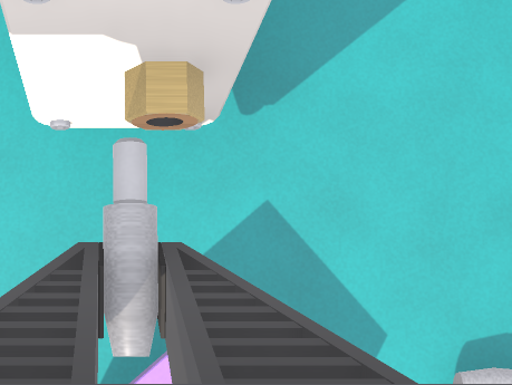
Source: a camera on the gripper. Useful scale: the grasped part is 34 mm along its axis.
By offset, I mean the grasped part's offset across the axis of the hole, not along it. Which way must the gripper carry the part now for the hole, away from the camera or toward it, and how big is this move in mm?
Away from the camera, 5.1 mm.
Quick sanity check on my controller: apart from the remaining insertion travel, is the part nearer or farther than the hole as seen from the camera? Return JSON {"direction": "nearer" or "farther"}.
{"direction": "nearer"}
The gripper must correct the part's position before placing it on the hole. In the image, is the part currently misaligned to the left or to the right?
To the left
